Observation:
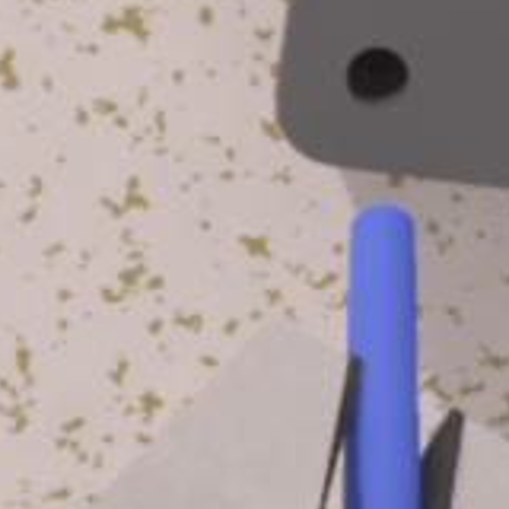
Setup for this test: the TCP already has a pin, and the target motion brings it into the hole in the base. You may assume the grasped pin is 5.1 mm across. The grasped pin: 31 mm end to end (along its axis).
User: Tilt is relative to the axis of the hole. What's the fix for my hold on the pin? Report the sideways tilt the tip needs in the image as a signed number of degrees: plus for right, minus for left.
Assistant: 3°

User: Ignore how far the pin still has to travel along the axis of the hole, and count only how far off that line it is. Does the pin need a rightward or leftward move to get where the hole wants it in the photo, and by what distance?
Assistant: Leftward, 1.5 mm

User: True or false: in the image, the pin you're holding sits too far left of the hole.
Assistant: False

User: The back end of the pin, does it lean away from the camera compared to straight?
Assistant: Yes

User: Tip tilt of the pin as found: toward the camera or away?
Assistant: As found, the tip is tilted 19° toward the camera.

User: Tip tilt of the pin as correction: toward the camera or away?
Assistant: As correction, the tip should be tilted 19° away from the camera.

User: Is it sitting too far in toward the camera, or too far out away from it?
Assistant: Too far out away from it

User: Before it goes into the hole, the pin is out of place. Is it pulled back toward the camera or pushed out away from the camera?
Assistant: Pushed out
